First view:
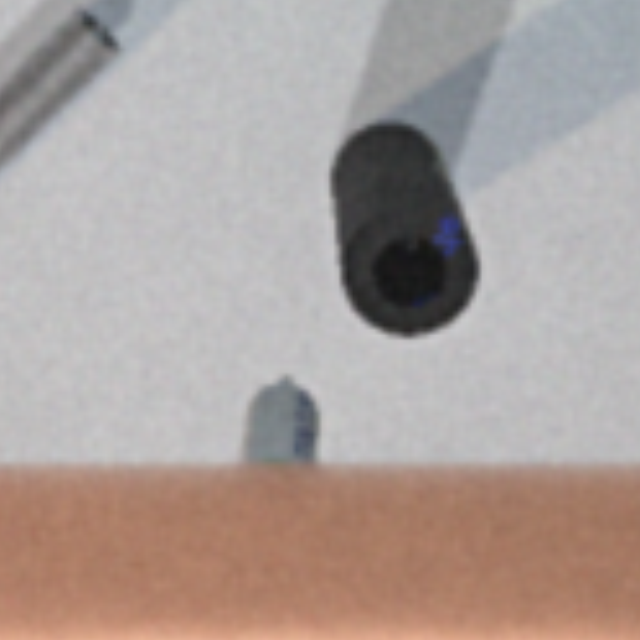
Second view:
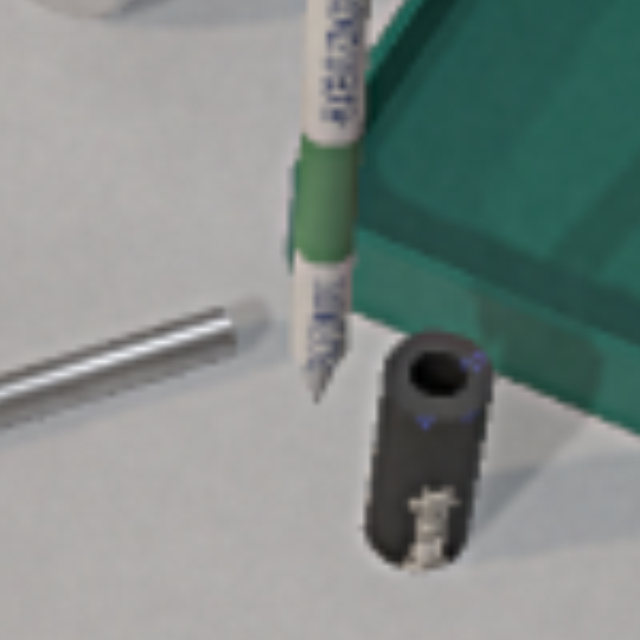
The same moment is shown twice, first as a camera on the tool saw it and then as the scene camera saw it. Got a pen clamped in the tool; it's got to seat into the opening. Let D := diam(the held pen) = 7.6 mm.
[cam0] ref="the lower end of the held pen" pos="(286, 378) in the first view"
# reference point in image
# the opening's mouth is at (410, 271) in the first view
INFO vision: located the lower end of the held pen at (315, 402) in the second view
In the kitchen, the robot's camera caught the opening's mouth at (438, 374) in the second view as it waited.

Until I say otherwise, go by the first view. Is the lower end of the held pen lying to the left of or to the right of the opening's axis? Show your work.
Leading end at (286, 378), opening at (410, 271)
Gap along the axis ≈ 1.4 mm
Pushed straight in, it lands at (286, 373)
Its miss has a component of 135.0 px left
Scale that way ≈ 9.14 px/mm
Offset = 135.0 / 9.14 = 14.8 mm
Final answer: left

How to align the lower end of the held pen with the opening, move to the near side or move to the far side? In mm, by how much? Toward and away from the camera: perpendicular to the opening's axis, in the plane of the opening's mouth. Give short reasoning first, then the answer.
The first view: leading end at (286, 378), opening at (410, 271)
The second view: leading end at (315, 402), opening at (438, 374)
Let g be the gap along the axis, d the offset away from the first view's camera, and s the offset to the right in the first view
s ≈ -14.8 mm
In the first view it looks 8.4 mm out along the axis: 0.34 g + 0.93 d + 0.11 s = 8.4
In the second view it looks -6.0 mm out along the axis: 0.63 g - 0.78 d - 0.07 s = -6.0
Solving: g = 1.5 mm, d = 10.2 mm
Final answer: near side, 10.2 mm

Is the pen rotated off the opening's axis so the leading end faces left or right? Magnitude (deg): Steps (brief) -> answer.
Leading end at (286, 378)
10 mm back along its center line: (282, 413)
If it were straight, that would be at (287, 416)
The difference has a component of 3.7 px left
At about 9.58 px/mm, that's 3.7 / 9.58 = 0.4 mm
Its tail end leans asin(0.4 / 10) = 2° that way, so its leading end points right
Final answer: right, 2°
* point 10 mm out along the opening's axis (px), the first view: (417, 304)
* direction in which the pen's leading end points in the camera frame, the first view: [0.07, -0.23, 0.97]
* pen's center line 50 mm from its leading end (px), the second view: (330, 136)
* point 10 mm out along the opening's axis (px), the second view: (445, 327)
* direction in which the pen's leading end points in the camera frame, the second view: [-0.02, 0.58, 0.82]
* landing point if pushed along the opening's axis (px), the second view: (315, 408)

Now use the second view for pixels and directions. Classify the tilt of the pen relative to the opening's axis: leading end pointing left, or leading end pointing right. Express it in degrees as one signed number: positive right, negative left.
2

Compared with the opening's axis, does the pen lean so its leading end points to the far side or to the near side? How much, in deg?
near side, 3°

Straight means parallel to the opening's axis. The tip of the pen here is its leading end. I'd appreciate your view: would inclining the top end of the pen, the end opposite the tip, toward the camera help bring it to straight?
Yes
